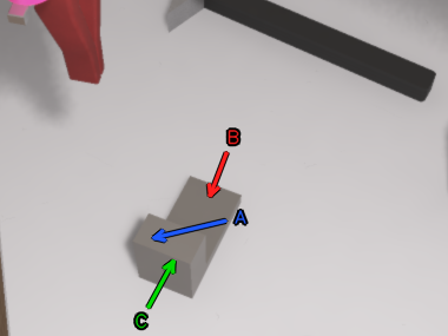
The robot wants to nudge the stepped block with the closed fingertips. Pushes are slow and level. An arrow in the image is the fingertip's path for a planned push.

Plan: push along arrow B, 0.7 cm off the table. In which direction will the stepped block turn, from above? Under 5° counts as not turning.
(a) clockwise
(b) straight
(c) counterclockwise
b
